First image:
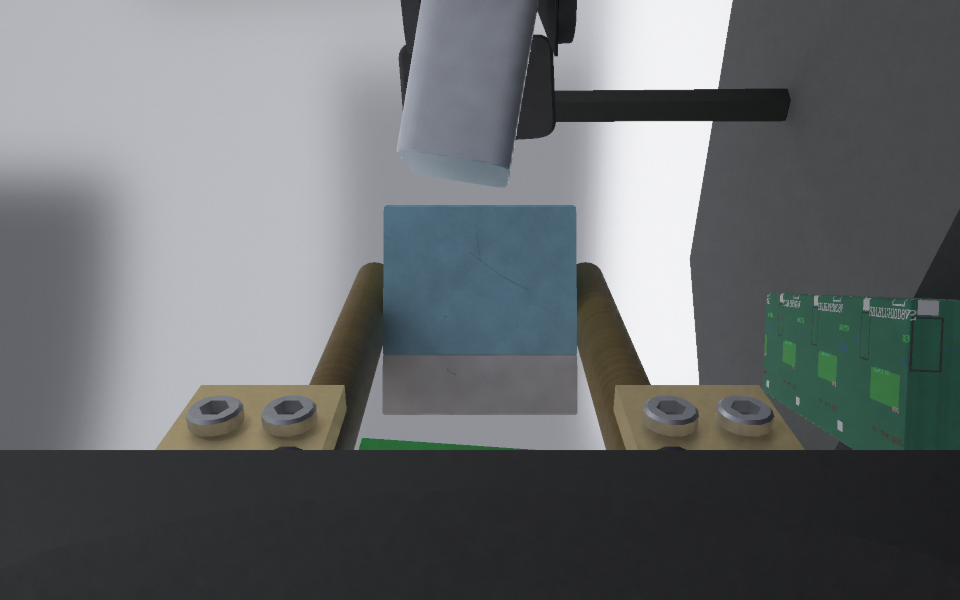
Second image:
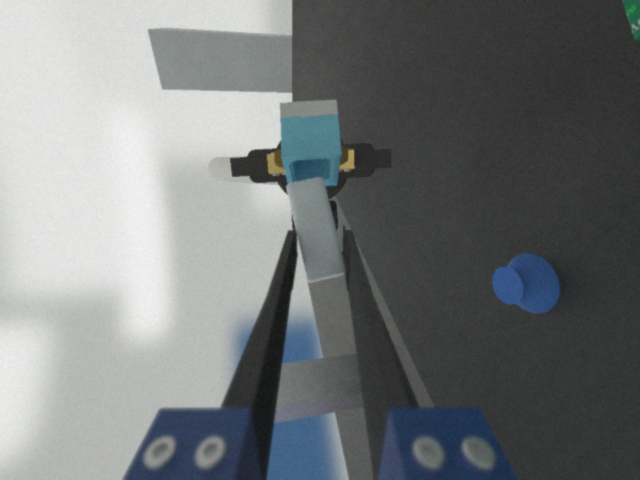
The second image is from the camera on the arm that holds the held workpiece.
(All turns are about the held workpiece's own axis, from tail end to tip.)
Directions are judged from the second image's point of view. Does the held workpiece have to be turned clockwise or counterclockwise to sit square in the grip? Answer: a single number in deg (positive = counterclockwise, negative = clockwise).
2
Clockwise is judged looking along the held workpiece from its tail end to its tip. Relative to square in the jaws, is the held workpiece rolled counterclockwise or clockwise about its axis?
Clockwise
